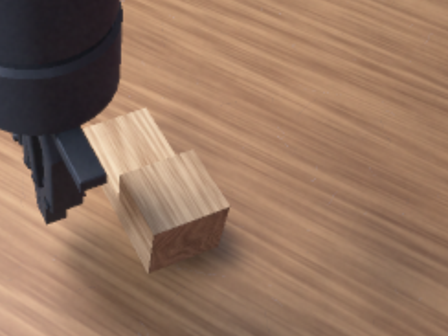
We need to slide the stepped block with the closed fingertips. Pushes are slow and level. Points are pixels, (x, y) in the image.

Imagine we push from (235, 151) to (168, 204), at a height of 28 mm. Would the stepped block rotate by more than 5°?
Yes
